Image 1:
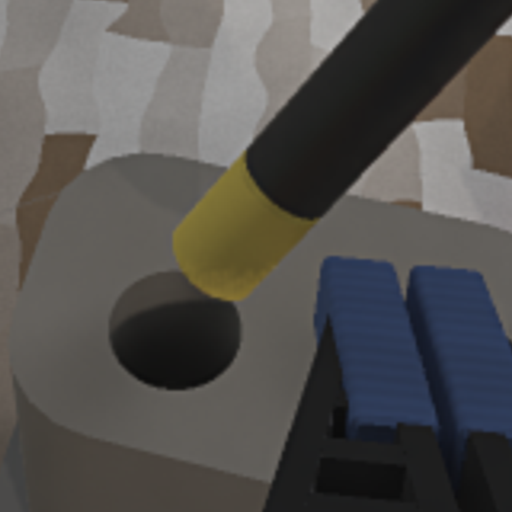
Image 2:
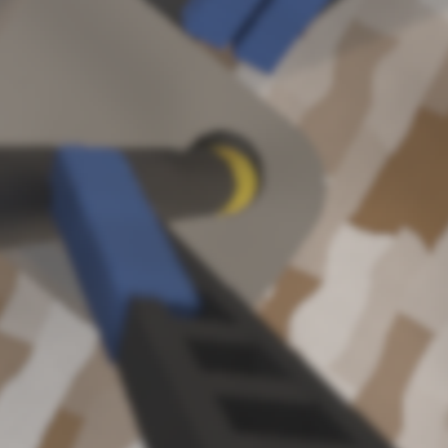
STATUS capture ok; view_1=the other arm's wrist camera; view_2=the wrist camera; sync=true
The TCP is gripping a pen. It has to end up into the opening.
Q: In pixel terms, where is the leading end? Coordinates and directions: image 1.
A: (207, 266)
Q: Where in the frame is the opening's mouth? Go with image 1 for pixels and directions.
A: (175, 329)
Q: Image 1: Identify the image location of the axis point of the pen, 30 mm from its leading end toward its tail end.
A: (379, 78)
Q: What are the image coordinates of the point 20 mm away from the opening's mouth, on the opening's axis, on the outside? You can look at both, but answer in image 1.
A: (178, 230)
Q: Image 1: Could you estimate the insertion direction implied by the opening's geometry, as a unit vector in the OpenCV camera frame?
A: [0.00, 0.65, 0.76]
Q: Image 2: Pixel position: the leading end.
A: (222, 180)
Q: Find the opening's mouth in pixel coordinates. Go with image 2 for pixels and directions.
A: (222, 172)
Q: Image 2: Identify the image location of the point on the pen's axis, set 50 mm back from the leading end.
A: (142, 186)
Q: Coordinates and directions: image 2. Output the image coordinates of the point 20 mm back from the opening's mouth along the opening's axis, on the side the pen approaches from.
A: (276, 179)
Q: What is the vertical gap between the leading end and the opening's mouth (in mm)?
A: 9 mm
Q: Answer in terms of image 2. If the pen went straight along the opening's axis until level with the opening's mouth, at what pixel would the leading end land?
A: (199, 177)
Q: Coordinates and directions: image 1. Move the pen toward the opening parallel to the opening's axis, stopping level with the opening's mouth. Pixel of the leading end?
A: (204, 309)
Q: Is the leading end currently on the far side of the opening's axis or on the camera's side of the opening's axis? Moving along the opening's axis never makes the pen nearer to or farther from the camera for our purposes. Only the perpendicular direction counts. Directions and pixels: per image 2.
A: camera's side
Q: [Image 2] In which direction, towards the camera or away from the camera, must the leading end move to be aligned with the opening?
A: away
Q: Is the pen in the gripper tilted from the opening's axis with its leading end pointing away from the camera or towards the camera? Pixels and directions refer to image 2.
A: away
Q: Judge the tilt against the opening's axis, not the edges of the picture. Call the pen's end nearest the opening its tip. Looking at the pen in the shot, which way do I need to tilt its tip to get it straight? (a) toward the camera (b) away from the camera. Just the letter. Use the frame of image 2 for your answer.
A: a
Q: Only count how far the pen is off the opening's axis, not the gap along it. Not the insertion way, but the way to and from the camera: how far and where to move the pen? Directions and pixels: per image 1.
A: 3 mm closer to the camera
